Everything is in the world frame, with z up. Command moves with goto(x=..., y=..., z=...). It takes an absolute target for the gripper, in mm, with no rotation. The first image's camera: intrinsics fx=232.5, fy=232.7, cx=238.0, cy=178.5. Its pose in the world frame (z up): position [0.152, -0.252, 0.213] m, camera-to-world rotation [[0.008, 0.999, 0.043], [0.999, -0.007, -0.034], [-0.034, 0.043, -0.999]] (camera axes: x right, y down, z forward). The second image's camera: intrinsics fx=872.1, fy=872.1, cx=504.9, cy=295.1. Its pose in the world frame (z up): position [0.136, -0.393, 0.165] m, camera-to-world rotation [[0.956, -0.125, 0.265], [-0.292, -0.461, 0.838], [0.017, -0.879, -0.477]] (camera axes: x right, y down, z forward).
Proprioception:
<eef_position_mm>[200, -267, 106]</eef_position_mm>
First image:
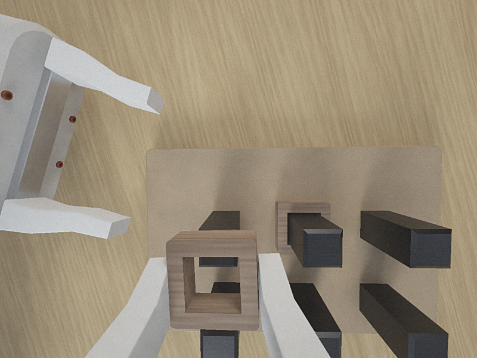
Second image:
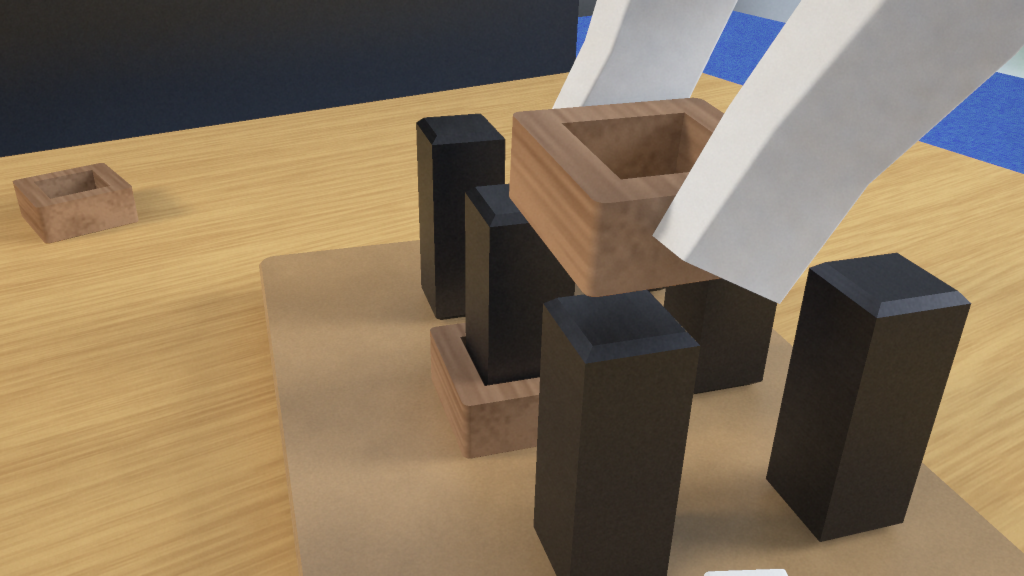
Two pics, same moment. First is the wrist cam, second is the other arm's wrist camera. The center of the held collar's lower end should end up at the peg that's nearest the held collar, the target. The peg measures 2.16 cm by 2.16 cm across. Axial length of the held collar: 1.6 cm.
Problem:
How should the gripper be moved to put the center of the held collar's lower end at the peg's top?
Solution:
goto(x=196, y=-269, z=91)
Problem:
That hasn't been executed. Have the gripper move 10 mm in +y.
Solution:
goto(x=200, y=-257, z=106)
